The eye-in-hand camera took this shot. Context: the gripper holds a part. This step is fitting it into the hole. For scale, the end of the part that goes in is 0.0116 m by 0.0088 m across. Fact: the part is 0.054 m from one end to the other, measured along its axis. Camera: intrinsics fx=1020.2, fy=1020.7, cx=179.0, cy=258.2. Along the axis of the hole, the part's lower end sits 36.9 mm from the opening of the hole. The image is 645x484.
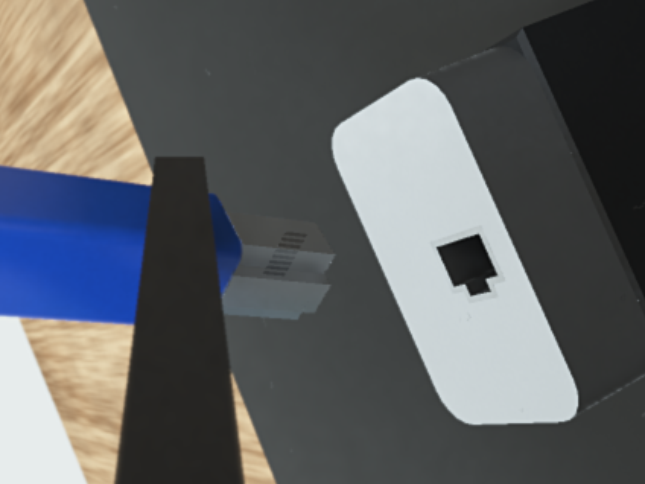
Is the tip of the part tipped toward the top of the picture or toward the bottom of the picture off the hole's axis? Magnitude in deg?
24° down
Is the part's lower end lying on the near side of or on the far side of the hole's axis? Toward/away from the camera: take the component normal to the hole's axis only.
near side
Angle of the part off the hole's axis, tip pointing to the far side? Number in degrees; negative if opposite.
+12
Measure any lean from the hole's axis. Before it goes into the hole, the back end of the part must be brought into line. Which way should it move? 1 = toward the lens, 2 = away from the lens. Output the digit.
2
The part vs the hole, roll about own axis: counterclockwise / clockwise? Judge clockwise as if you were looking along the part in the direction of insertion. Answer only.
counterclockwise
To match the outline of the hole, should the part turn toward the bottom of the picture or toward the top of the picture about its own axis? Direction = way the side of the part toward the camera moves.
down
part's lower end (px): (307, 271)
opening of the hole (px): (466, 261)
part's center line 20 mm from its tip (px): (175, 258)
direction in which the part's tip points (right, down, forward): [0.89, 0.09, 0.45]
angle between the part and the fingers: 75°
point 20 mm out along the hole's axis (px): (369, 307)
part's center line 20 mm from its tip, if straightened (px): (180, 329)
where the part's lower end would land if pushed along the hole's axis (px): (511, 179)
